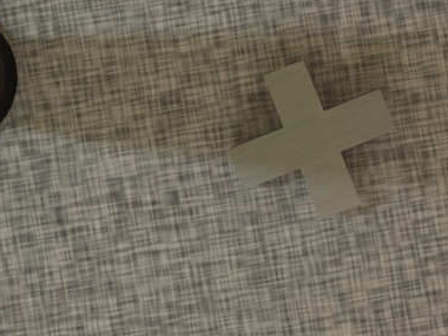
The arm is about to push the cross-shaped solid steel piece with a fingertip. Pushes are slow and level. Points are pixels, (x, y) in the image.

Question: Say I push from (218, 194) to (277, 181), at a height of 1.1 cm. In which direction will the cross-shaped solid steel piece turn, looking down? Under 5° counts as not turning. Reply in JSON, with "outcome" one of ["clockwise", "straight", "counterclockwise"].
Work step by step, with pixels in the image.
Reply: In the image, it goes mostly right.
The center of mass is at (311, 137).
The push's line passes below the center of mass.
Pushing right, below the center of mass, turns it counterclockwise.
Answer: {"outcome": "counterclockwise"}
